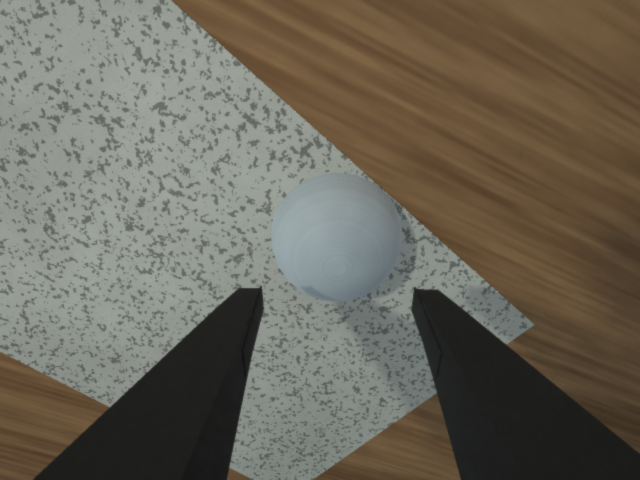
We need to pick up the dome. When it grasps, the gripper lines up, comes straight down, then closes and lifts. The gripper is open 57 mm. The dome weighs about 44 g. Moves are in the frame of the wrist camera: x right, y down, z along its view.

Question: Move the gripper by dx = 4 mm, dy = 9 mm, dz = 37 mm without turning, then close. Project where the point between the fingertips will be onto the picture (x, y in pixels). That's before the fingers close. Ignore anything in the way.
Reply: (341, 305)

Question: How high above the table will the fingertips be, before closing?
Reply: 22 mm

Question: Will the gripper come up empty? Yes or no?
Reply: Yes
